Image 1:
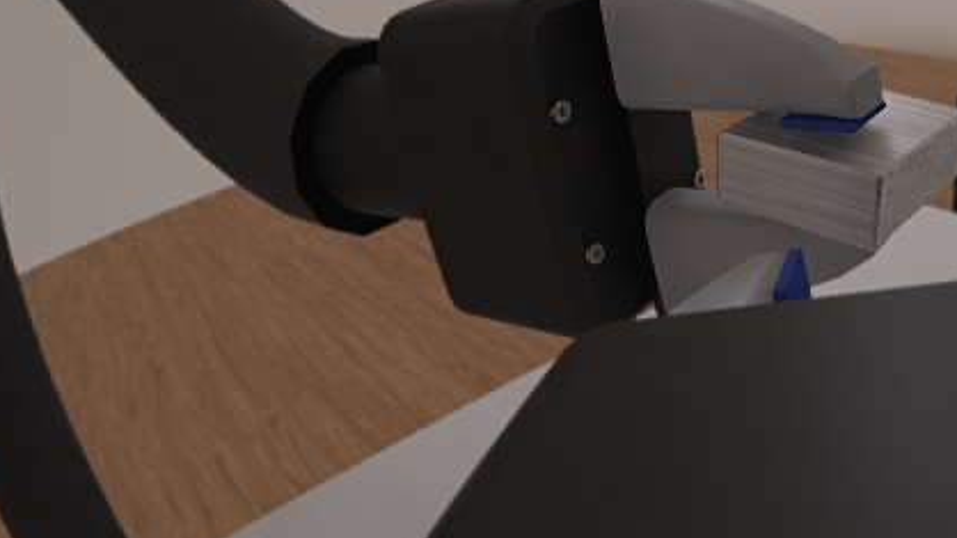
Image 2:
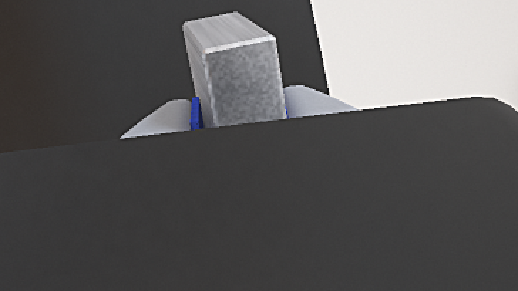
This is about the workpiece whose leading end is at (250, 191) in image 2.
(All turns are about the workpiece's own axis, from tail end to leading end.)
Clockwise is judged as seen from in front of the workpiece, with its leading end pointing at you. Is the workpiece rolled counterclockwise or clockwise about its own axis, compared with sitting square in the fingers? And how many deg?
9.8° clockwise
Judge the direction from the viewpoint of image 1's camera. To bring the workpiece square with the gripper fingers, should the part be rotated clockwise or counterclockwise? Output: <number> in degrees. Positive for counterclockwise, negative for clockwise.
9.8
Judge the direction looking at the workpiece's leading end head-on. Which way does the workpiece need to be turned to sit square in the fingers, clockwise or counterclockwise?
counterclockwise
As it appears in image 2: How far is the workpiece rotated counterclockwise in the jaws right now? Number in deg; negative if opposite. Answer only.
9.8
